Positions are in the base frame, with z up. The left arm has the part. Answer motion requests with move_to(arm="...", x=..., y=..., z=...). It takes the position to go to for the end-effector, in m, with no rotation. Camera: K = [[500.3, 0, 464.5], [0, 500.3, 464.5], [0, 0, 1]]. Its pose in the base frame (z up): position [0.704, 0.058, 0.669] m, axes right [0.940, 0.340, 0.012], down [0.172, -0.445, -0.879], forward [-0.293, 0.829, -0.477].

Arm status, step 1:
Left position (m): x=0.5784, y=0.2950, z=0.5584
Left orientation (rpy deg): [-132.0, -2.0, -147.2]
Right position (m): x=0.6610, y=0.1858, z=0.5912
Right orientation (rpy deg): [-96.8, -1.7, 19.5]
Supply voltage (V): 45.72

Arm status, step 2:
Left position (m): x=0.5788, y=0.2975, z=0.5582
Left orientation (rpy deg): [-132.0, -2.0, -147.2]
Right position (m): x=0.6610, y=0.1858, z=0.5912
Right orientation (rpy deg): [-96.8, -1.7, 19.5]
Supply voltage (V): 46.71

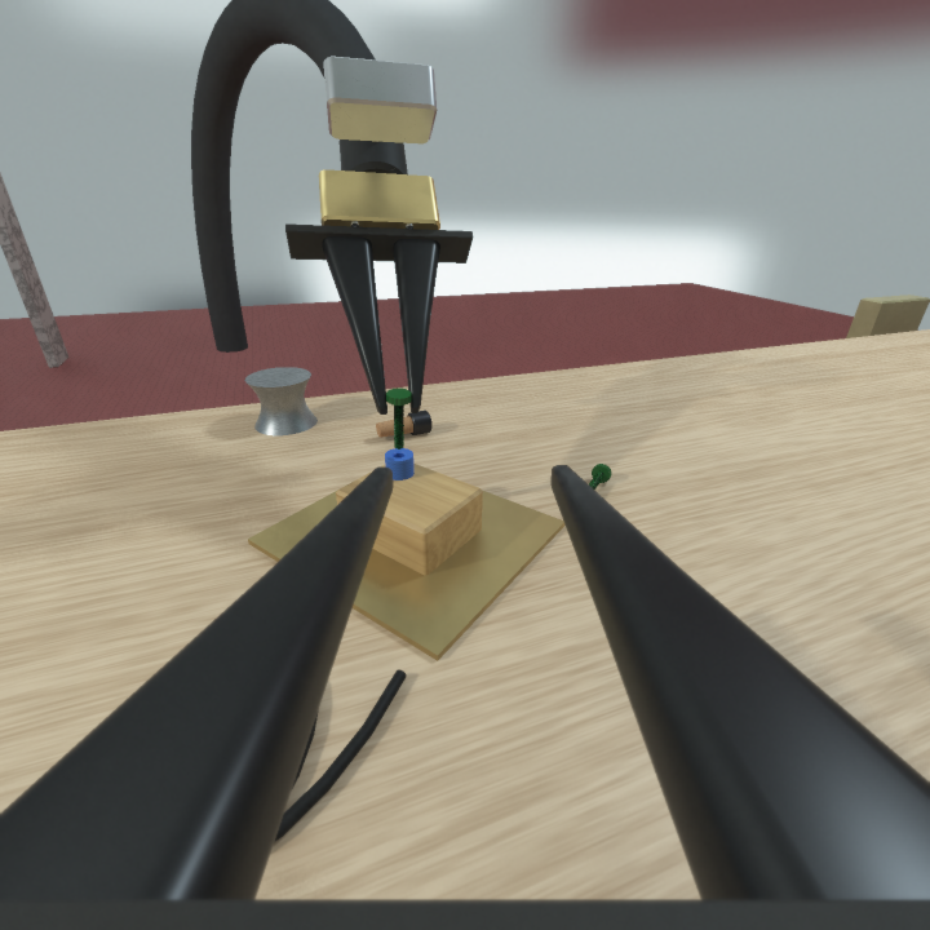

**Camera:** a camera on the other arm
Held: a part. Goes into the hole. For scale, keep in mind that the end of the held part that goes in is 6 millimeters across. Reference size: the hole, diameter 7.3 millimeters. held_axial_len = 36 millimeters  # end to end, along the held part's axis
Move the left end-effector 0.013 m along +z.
move_to(arm="left", x=0.5788, y=0.2975, z=0.5712)
